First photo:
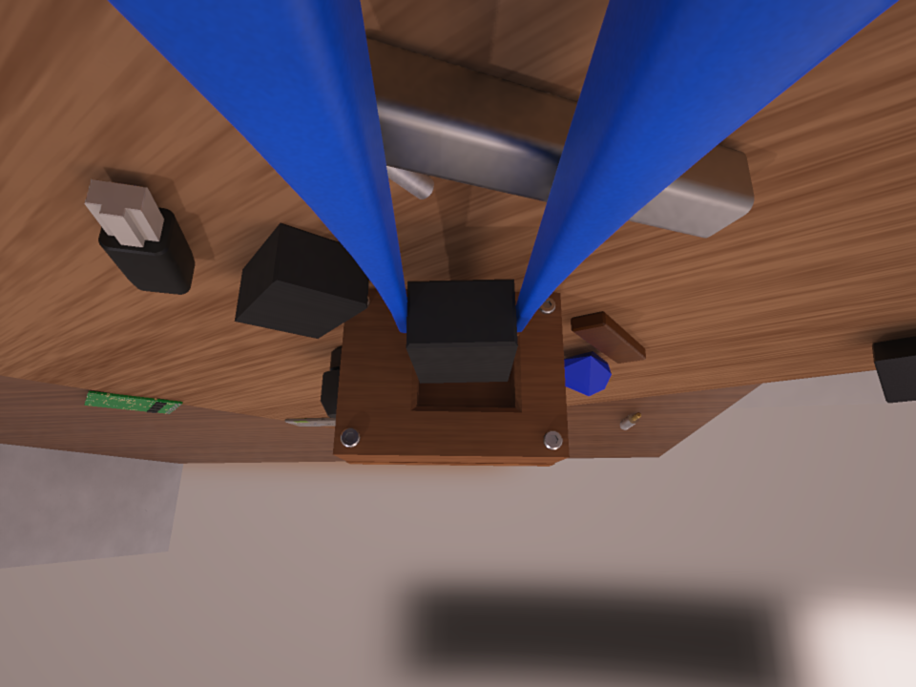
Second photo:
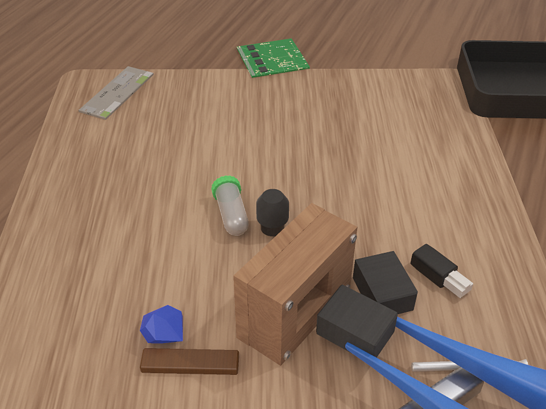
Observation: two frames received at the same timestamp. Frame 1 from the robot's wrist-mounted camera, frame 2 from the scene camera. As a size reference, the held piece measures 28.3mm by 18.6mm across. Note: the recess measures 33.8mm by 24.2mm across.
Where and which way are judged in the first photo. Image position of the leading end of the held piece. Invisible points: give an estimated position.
[463, 355]
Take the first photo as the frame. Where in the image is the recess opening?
[466, 371]
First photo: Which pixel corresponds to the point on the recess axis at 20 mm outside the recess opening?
[469, 354]
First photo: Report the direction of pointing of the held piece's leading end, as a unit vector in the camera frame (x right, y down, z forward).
[0.01, 0.31, 0.95]
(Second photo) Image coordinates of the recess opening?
[315, 299]
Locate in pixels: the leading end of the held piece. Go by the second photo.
[328, 308]
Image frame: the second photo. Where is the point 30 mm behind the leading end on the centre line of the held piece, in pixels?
[371, 331]
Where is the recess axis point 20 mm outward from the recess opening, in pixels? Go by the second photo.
[342, 315]
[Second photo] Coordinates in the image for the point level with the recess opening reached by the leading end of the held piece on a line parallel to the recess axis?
[316, 301]
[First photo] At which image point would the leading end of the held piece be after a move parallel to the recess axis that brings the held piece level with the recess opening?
[462, 362]
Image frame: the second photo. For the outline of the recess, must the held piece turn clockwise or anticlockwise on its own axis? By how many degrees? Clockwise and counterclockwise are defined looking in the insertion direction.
Clockwise, 2°
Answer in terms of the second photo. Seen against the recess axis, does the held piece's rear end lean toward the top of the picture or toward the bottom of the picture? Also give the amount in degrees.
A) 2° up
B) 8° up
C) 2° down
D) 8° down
A
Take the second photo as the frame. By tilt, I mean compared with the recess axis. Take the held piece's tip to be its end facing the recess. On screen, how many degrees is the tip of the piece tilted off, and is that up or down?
2°, down
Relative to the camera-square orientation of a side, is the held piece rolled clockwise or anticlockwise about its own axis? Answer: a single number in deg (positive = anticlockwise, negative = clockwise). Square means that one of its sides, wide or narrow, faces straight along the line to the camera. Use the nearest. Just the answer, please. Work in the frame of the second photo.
-34
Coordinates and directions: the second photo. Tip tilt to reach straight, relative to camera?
2° away from the camera.
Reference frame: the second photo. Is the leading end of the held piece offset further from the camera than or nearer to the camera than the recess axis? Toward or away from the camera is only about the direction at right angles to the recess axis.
Further
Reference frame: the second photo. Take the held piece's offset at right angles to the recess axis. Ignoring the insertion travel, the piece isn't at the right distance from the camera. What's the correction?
Bring it closer to the camera.
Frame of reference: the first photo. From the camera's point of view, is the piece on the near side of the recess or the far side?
The far side.
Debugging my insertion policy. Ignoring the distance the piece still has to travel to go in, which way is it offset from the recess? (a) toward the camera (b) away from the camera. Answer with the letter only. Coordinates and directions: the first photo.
b
